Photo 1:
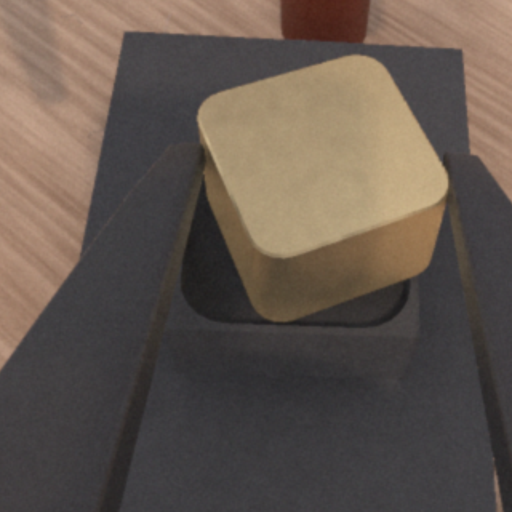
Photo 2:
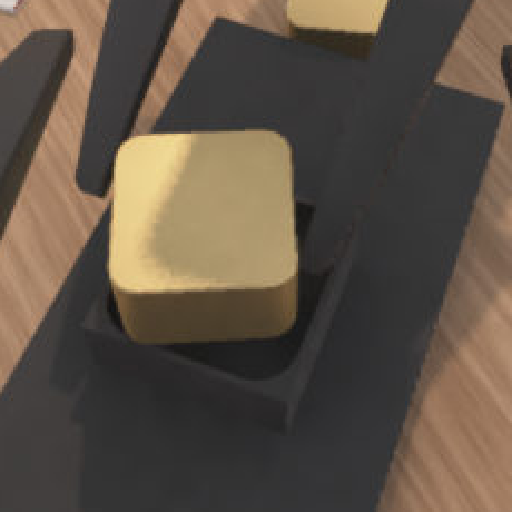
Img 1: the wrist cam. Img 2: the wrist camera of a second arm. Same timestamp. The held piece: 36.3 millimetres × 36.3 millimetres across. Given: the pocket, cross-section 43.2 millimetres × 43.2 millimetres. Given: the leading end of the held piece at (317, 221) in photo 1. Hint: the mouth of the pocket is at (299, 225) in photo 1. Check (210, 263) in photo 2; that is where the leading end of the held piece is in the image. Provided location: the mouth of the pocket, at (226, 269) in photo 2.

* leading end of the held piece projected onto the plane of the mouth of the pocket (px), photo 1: (317, 224)

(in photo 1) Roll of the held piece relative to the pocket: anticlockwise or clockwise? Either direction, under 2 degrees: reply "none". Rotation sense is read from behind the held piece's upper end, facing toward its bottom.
anticlockwise

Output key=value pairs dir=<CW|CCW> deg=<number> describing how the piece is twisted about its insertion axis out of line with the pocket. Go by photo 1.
dir=CCW deg=24

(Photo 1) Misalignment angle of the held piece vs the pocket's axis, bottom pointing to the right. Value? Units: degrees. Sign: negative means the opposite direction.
0
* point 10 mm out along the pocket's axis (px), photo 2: (224, 247)
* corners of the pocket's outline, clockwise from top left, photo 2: (178, 161), (352, 219), (282, 393), (90, 322)

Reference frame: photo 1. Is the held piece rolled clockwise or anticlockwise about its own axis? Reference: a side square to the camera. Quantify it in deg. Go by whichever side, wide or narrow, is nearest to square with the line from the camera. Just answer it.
anticlockwise, 25 degrees

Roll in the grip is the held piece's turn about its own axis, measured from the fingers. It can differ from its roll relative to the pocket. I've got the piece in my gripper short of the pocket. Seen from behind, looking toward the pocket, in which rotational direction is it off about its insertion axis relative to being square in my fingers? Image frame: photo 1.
Counter-clockwise
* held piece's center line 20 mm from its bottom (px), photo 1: (321, 161)
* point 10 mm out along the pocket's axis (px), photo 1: (300, 197)
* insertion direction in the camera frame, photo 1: [-0.07, 0.55, 0.83]

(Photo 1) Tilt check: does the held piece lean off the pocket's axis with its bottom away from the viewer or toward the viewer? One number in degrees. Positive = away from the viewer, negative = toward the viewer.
0
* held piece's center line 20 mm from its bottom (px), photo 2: (204, 217)

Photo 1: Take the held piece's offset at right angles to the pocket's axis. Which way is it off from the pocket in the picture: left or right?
Right

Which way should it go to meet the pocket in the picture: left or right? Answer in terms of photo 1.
Left
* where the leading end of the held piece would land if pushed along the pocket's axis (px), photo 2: (210, 265)
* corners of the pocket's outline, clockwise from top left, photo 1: (199, 132), (406, 141), (411, 329), (174, 321)

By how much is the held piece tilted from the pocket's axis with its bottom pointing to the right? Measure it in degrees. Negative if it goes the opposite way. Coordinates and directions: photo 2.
0
